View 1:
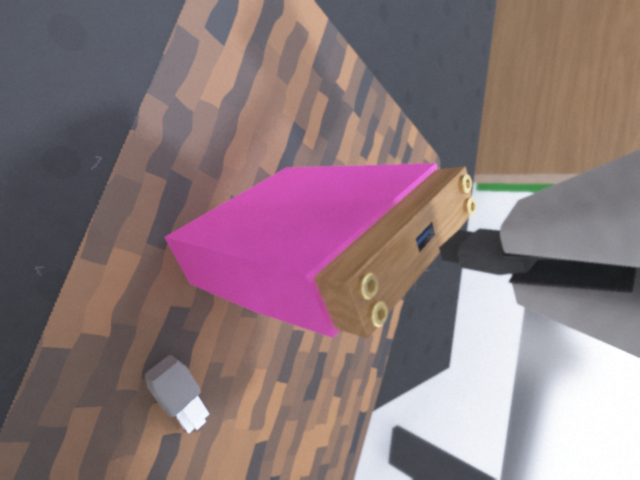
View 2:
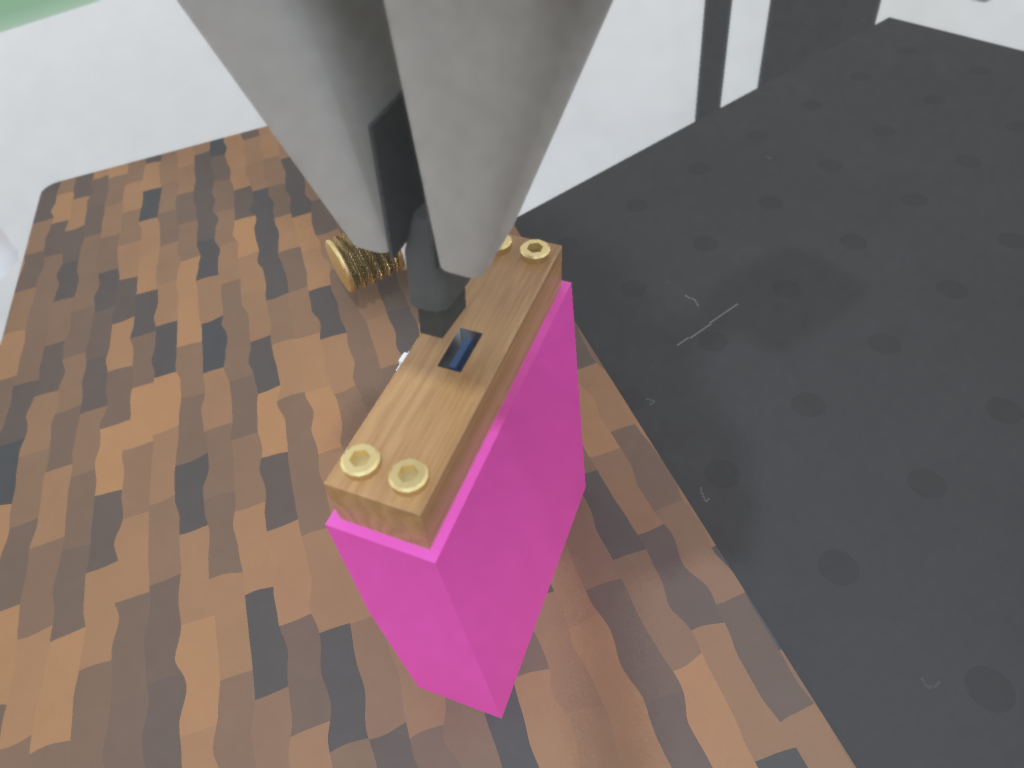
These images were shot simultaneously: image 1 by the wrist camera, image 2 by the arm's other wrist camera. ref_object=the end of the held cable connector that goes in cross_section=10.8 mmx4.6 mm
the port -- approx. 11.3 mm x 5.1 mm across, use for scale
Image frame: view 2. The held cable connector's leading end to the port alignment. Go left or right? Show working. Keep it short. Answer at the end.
Tip at [443, 320], port at [460, 349]
Gap along the axis ≈ 7.4 mm
Pushed straight in, it lands at [447, 346]
Its miss has a component of 11.9 px left
Scale that way ≈ 5.0 px/mm
Offset = 11.9 / 5.0 = 2.4 mm
=> right
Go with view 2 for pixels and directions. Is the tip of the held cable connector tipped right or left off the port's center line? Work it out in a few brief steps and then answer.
Tip at [443, 320]
10 mm back along its center line: [440, 276]
If it were straight, that would be at [437, 281]
The difference has a component of 3.6 px right
At about 5.5 px/mm, that's 3.6 / 5.5 = 0.7 mm
Its back end leans asin(0.7 / 10) = 4° that way, so its tip points left
=> left
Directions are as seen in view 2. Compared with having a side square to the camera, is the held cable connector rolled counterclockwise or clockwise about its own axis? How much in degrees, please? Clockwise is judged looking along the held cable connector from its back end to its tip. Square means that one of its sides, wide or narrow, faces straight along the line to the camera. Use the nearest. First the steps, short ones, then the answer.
Across its tip, its midline runs from [432, 317] to [454, 323]
Square to the camera, that would run from [431, 321] to [455, 319]
So it's rolled about 28° clockwise
=> clockwise, 28°
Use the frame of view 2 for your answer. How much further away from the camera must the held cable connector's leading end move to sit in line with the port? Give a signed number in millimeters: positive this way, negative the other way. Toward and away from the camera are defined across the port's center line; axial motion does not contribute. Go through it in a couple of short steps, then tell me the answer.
View 2: tip at [443, 320], port at [460, 349]
View 1: tip at [449, 244], port at [425, 236]
Let g be the gap along the axis, d the offset away from view 2's camera, and s the offset to the right in view 2
s ≈ -2.4 mm
In view 2 it looks 5.9 mm out along the axis: 0.69 g + 0.72 d + 0.01 s = 5.9
In view 1 it looks 7.2 mm out along the axis: 0.87 g - 0.23 d - 0.44 s = 7.2
Solving: g = 7.4 mm, d = 1.2 mm
=> -1.2
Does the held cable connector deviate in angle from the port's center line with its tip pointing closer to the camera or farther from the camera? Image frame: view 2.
closer
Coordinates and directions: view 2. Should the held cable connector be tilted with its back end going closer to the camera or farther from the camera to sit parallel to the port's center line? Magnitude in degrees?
closer, 7°
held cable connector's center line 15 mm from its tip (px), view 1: [497, 251]
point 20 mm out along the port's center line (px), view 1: [490, 239]
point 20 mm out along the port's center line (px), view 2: [449, 272]
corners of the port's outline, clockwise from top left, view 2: [460, 327], [483, 333], [460, 372], [436, 366]
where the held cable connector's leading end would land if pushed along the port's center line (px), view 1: [428, 243]
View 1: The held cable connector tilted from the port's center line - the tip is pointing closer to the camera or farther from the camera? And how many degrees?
farther, 7°
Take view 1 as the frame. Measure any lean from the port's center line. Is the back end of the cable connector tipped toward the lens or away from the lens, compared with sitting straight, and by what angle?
Toward the lens, 7°
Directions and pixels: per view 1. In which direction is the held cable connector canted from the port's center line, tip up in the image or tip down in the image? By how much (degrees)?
up, 4°
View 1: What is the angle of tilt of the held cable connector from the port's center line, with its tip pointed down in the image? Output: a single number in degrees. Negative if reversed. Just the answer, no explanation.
-4
